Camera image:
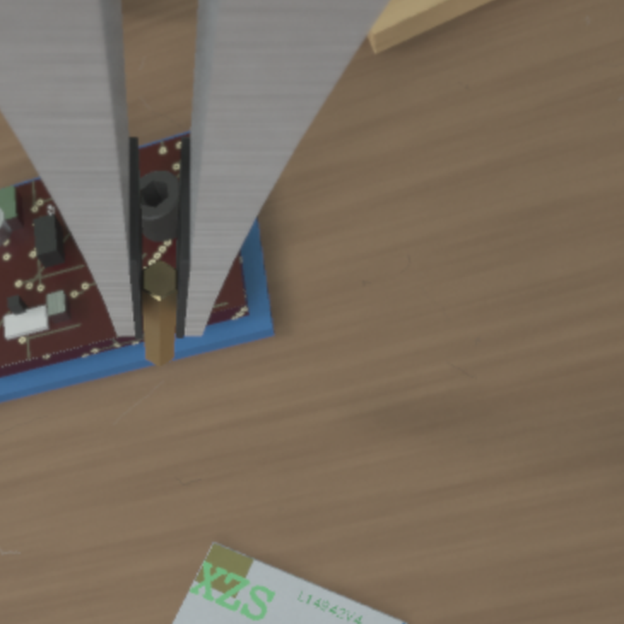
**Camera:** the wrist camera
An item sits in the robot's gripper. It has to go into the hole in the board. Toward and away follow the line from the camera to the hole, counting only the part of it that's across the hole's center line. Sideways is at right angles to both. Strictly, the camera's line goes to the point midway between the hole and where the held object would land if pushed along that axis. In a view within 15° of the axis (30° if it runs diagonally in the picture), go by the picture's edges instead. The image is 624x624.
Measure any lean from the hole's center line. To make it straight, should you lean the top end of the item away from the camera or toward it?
away

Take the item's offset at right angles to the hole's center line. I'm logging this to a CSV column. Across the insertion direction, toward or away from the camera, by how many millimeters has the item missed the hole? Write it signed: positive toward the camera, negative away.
41.0

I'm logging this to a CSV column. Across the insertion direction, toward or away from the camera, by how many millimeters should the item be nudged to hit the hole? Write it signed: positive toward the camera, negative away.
-41.0

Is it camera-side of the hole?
Yes.

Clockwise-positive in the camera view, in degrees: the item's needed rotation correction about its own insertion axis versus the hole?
-8°

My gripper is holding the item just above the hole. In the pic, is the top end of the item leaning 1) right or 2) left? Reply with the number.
1

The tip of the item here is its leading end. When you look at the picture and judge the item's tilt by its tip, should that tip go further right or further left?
The tip should go further right.

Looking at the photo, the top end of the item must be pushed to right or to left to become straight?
left
